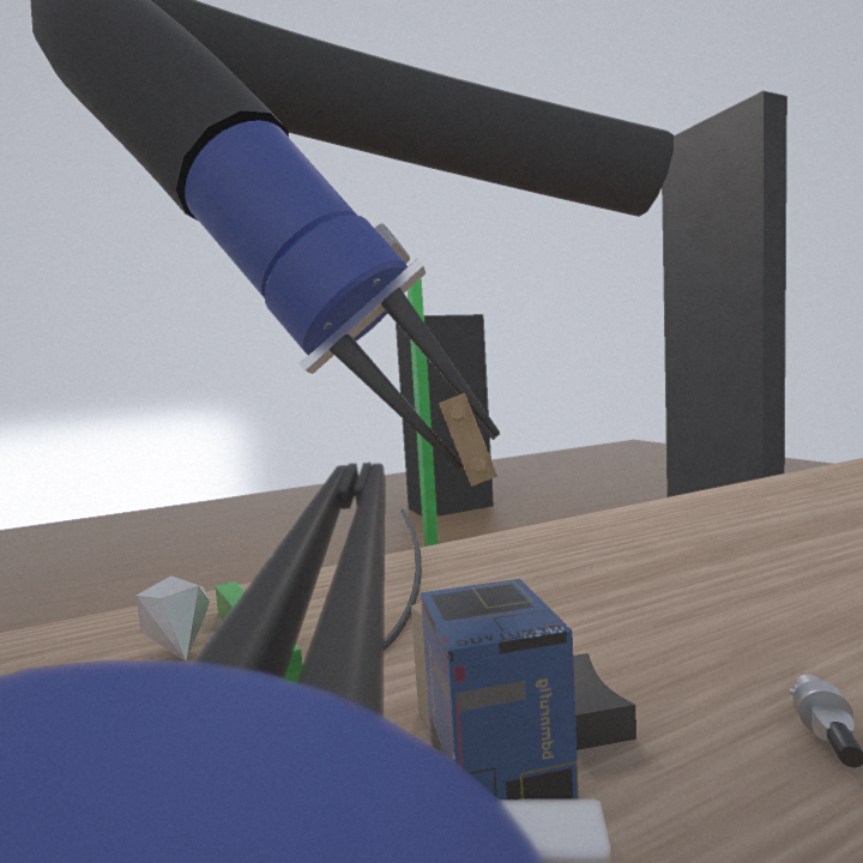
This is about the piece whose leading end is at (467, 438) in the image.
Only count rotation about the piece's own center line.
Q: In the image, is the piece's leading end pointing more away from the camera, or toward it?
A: Toward
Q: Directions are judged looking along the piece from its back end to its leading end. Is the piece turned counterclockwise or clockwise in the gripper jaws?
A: Counterclockwise
